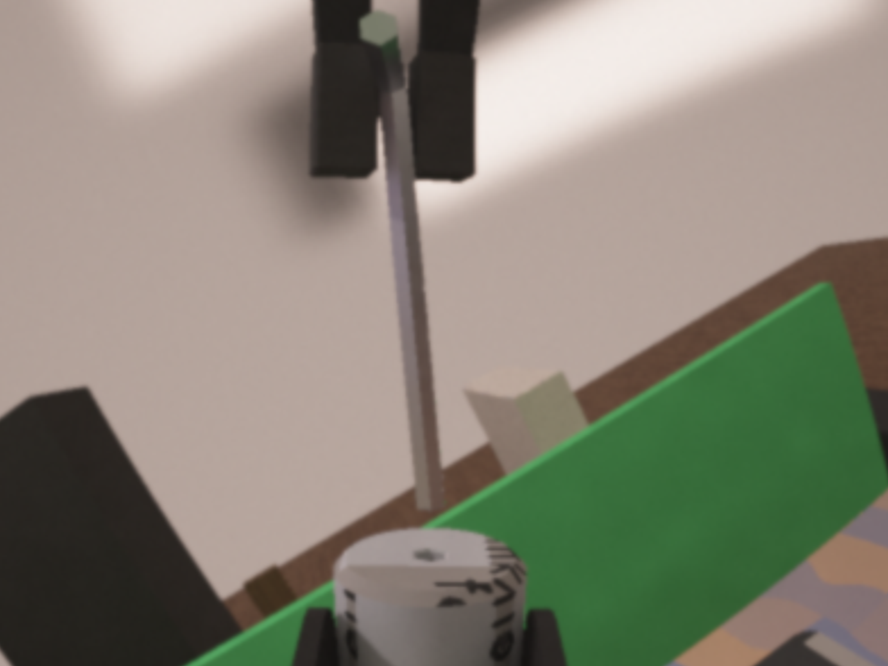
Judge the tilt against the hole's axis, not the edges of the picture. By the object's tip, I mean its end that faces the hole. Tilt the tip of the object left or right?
Left
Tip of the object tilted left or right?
Right
